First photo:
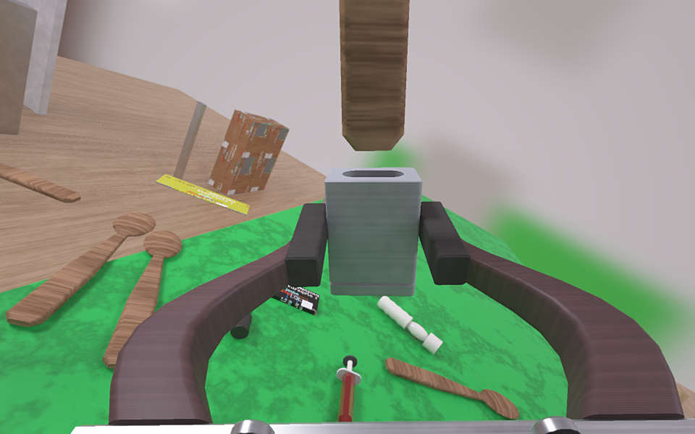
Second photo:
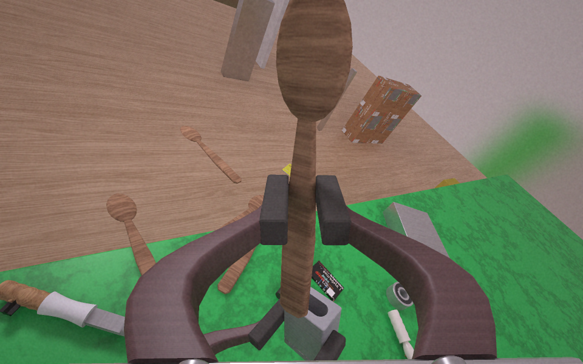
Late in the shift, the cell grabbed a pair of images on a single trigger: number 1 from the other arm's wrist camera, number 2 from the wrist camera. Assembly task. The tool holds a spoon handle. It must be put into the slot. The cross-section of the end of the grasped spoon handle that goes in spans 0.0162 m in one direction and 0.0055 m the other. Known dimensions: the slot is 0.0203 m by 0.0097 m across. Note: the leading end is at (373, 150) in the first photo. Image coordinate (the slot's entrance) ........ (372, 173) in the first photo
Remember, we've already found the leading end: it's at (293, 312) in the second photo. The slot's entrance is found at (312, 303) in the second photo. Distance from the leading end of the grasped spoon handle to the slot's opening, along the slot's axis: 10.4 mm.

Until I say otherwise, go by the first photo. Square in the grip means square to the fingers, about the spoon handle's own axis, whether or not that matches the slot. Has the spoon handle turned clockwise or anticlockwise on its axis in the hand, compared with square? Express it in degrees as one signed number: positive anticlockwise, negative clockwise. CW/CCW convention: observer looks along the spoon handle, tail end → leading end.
-31
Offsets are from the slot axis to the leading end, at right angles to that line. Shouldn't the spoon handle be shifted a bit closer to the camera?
No
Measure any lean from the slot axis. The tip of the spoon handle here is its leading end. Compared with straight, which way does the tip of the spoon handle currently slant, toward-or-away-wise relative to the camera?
Toward the camera
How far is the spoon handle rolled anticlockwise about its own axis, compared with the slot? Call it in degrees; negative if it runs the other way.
10
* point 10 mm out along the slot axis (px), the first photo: (373, 142)
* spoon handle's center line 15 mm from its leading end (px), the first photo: (373, 88)
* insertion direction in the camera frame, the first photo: [0.01, 0.93, 0.38]
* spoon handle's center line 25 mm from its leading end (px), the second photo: (295, 277)
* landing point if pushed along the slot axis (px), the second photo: (293, 324)
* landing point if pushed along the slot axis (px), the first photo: (372, 188)
